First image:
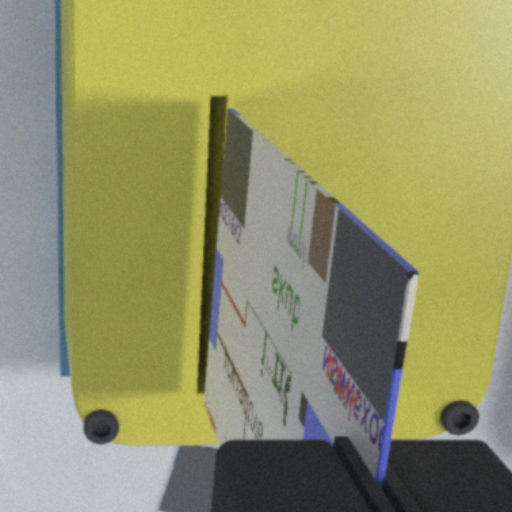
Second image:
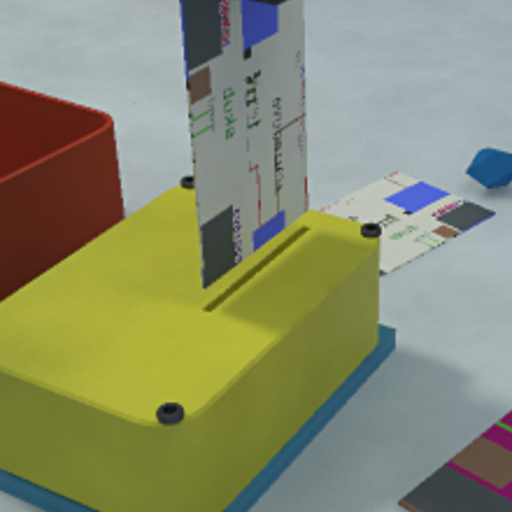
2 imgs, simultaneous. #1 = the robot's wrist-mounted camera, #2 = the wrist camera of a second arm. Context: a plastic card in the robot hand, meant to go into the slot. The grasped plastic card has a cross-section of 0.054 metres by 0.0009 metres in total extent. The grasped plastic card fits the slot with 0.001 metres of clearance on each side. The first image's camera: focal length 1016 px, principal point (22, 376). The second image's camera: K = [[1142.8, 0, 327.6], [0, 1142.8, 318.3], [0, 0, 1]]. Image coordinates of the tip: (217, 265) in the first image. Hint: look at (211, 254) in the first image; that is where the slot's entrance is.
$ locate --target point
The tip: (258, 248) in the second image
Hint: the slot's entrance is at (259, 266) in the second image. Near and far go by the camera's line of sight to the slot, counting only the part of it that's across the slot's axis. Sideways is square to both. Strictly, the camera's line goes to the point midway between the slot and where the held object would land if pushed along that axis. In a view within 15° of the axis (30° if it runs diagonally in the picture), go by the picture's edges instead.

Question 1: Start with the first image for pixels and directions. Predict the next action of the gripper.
It's lined up and straight, so slide it straight in.
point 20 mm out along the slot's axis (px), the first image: (231, 291)
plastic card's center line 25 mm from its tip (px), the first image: (246, 315)
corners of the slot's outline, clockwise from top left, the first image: (210, 96), (227, 96), (211, 394), (196, 394)
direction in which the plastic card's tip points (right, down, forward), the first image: [0.00, -0.41, 0.91]
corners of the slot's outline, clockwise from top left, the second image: (202, 309), (303, 225), (310, 227), (210, 311)
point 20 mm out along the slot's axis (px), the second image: (256, 206)
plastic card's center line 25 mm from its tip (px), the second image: (254, 172)
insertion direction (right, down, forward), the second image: [0.01, 0.83, 0.55]
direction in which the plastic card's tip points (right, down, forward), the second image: [0.01, 0.83, 0.55]
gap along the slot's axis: 6.2 mm
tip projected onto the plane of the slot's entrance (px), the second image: (259, 265)
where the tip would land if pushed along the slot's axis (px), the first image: (211, 254)
